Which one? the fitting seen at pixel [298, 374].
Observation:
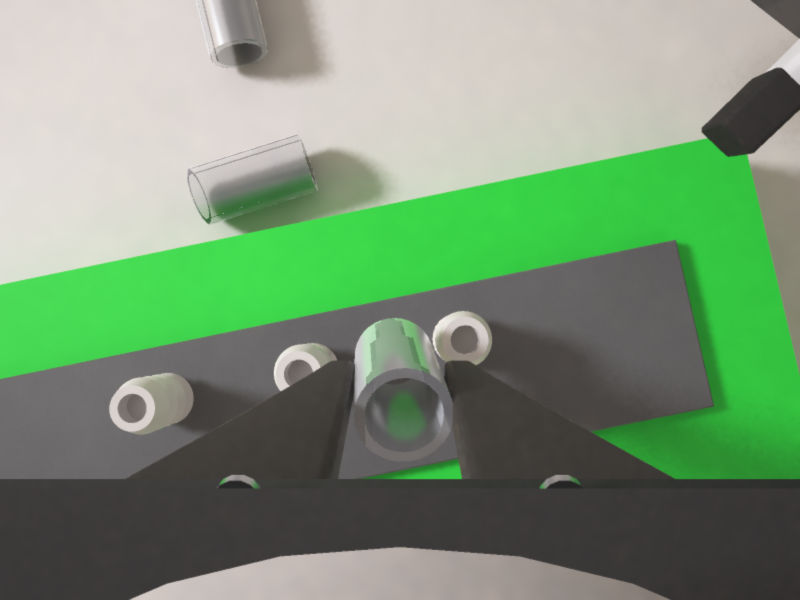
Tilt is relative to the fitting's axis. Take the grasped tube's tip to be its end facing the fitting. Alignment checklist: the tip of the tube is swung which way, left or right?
left
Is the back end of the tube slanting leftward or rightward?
It slants rightward.
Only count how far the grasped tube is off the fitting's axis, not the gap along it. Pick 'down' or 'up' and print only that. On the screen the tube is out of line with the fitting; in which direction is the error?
up
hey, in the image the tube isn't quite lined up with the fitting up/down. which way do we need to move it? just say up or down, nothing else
down
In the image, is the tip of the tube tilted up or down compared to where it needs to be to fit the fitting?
up
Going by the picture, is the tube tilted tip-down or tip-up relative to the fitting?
tip-up
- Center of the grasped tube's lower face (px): [393, 355]
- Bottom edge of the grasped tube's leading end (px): [393, 391]
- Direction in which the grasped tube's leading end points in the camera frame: [-0.06, -0.23, 0.97]
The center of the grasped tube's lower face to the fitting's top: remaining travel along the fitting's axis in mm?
Can't tell exactly from nearly end-on: probably 0 to 10 mm. A side view would help.
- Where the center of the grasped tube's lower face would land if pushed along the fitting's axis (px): [394, 354]
